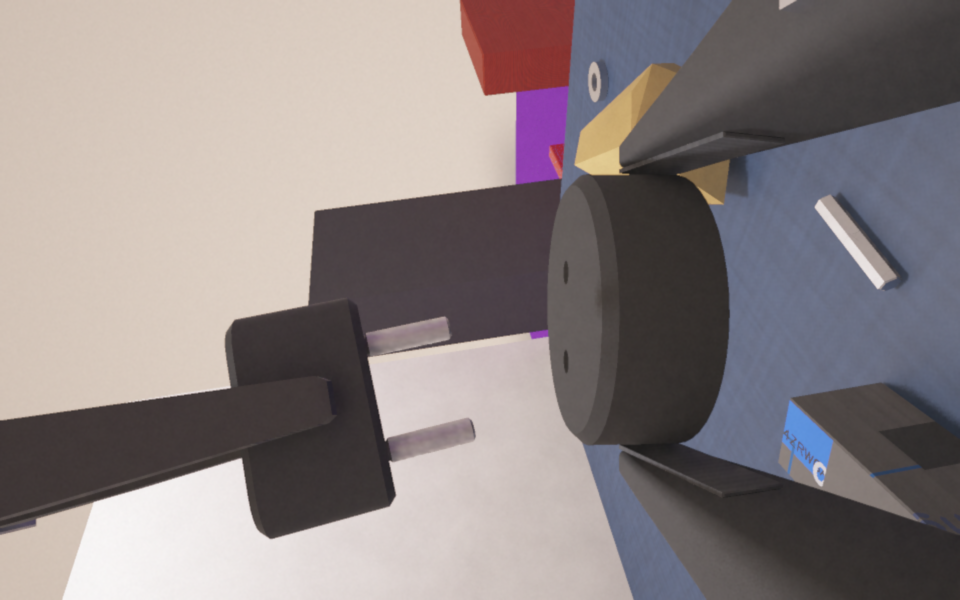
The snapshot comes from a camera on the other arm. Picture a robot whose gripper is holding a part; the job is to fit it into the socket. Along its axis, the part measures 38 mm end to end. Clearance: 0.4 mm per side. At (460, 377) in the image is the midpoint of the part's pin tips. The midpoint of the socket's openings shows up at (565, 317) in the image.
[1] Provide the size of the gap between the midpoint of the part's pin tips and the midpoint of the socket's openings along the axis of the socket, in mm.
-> 22.9

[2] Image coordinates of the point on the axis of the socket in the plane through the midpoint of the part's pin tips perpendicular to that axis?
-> (458, 318)

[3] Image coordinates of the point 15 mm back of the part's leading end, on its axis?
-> (379, 396)

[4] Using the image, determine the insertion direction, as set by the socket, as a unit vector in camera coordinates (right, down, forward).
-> [1.00, -0.01, 0.06]

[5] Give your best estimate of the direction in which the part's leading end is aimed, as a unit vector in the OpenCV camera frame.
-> [0.96, -0.20, 0.21]

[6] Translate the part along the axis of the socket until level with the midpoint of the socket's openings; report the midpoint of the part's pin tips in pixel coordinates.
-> (584, 375)

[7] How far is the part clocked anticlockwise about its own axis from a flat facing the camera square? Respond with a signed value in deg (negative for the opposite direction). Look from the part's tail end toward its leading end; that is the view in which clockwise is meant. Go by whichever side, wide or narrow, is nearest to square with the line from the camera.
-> 4

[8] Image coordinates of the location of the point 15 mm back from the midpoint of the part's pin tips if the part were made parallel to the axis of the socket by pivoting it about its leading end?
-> (378, 378)

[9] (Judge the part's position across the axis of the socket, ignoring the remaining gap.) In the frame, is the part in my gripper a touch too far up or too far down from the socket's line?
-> down

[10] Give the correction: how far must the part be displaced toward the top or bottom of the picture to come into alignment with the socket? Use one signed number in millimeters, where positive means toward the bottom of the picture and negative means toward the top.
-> -11.6 mm

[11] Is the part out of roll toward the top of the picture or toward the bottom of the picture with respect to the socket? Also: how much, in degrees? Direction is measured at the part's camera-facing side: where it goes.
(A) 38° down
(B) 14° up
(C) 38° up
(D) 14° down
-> B

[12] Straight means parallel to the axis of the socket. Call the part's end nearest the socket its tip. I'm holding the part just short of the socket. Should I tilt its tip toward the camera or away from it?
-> Toward the camera.

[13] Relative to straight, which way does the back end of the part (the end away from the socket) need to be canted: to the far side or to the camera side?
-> Far side

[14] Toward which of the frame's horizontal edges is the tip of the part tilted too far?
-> Toward the top edge

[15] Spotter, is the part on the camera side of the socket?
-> Yes

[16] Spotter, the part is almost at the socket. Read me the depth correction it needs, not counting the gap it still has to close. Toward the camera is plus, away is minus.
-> -14.8 mm
